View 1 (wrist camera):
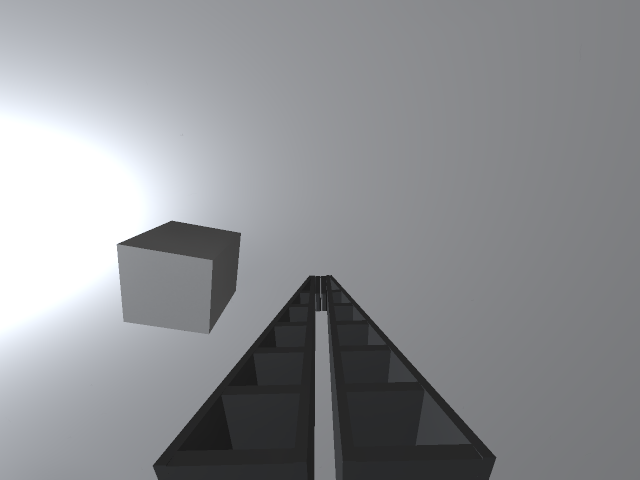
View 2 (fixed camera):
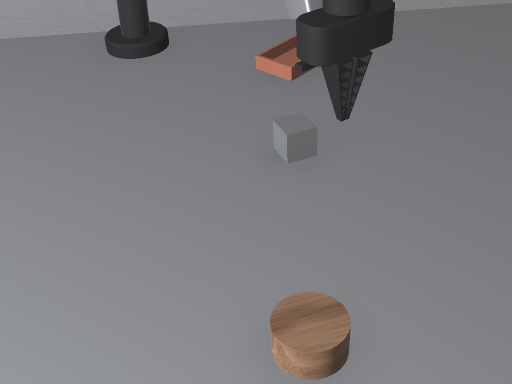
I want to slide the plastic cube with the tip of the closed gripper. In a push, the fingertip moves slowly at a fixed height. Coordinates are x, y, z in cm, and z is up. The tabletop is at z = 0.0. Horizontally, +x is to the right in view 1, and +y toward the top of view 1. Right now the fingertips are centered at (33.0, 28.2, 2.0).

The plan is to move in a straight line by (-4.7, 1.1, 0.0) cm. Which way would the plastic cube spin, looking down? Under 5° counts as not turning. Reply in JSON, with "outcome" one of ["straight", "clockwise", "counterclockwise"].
{"outcome": "counterclockwise"}

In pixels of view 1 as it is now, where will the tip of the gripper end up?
(213, 262)

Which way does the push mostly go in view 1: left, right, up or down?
left
